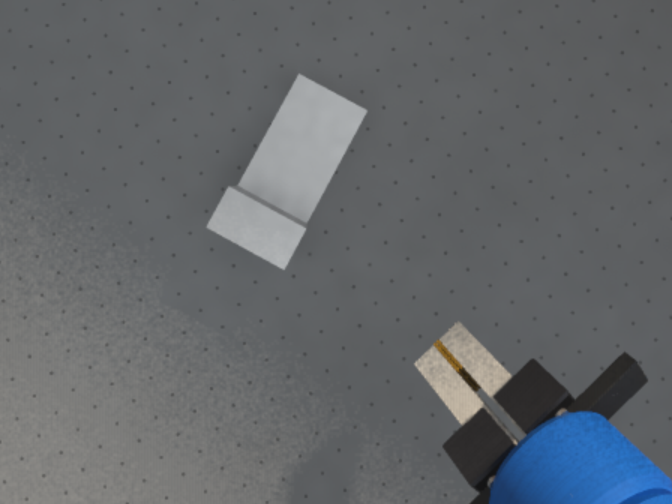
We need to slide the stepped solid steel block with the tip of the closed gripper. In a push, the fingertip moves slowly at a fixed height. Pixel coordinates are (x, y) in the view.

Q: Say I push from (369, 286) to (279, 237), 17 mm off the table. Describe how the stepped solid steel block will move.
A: It slides, and turns clockwise by about 20° (seen from above).

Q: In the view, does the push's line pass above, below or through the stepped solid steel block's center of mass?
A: Below it

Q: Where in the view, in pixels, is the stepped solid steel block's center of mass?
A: (278, 192)
